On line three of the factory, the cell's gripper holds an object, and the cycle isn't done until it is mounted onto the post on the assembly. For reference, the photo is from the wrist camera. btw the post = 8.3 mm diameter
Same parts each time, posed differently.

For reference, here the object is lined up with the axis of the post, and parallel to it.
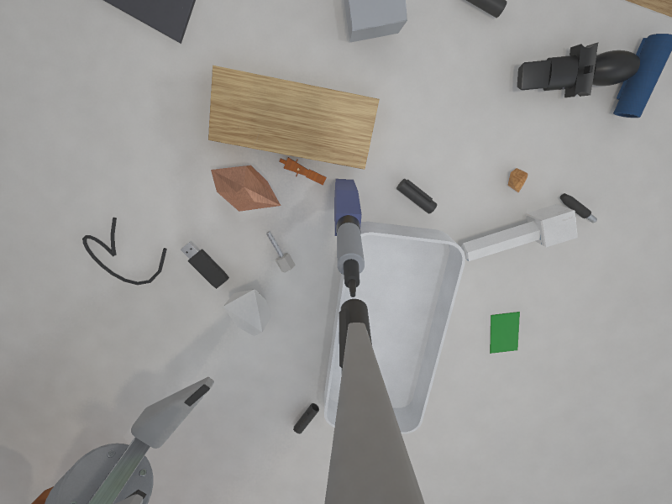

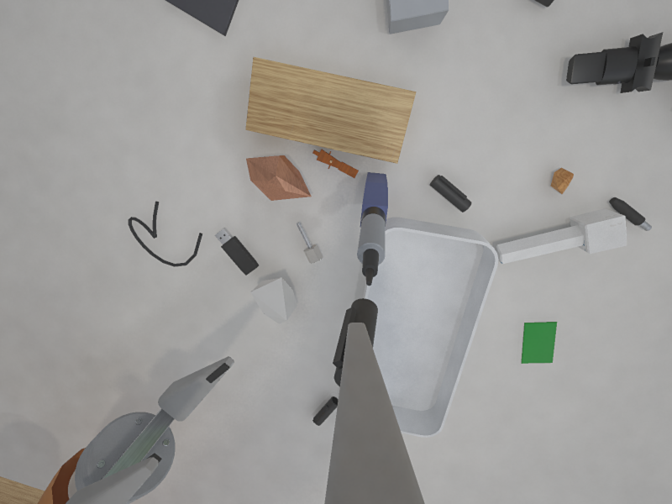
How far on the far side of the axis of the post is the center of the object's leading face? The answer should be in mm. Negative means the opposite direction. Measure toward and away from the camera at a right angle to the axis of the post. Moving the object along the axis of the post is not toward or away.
4.9

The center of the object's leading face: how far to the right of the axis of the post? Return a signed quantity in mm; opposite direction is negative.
-1.1
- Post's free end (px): [369, 283]

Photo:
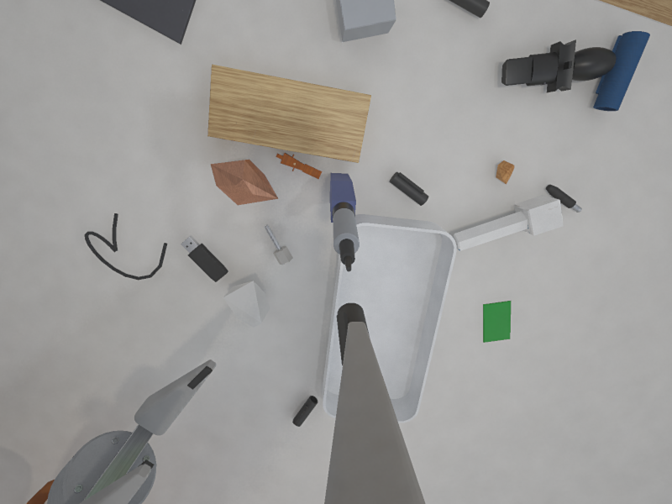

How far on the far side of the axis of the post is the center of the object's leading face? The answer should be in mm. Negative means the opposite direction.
7.5

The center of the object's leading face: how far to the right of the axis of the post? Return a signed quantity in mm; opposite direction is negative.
-1.1
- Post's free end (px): [348, 269]

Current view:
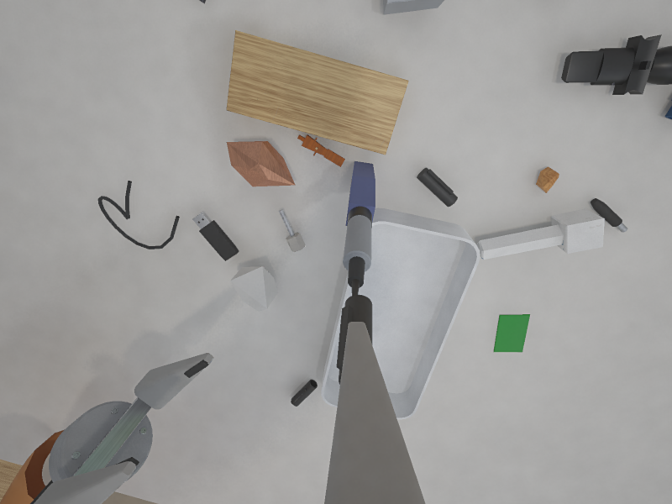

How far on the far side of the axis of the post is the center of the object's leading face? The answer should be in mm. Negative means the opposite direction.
-1.2

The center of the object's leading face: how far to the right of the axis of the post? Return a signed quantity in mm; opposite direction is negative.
1.9
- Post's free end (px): [354, 296]

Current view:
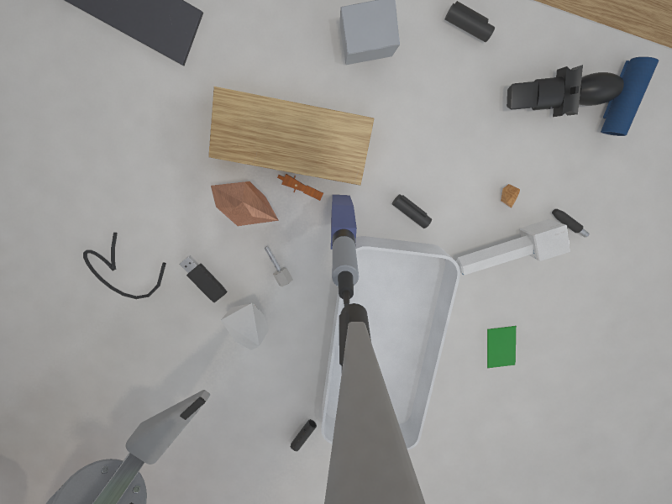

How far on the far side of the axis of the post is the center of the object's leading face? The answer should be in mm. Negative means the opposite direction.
-2.9

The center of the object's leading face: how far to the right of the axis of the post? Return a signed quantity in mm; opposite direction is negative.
3.0
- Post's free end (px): [346, 305]

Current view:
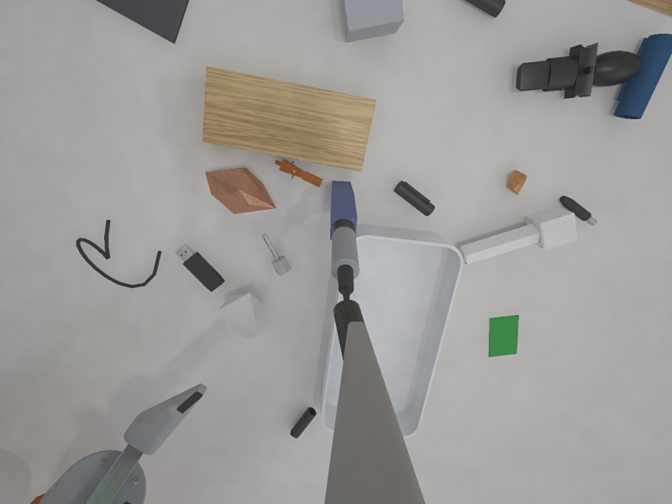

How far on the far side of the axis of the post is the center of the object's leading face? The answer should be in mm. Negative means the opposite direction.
0.1

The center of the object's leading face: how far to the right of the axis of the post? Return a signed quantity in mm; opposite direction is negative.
-0.2
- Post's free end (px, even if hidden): [346, 302]

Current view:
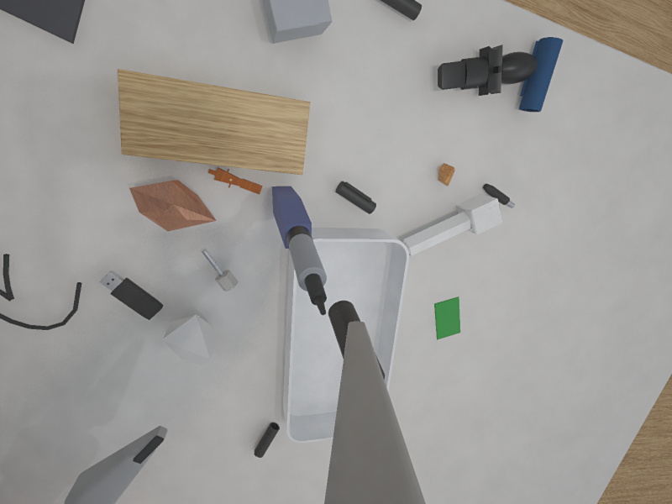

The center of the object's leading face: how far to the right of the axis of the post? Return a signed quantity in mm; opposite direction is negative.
7.5
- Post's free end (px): [323, 313]

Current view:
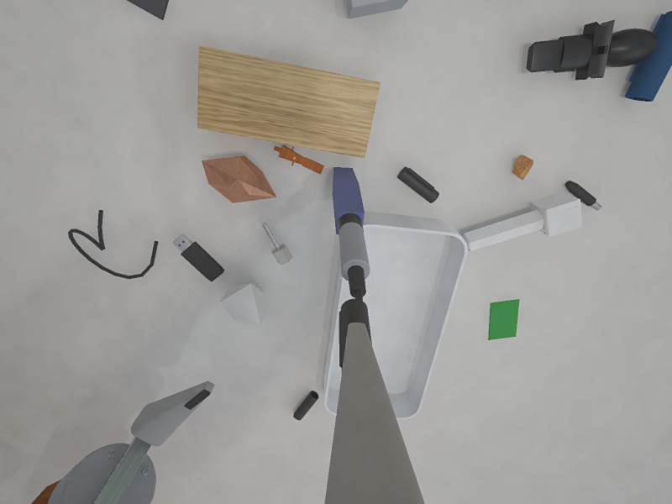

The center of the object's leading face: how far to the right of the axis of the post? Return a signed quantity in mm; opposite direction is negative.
-2.6
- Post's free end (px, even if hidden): [359, 307]
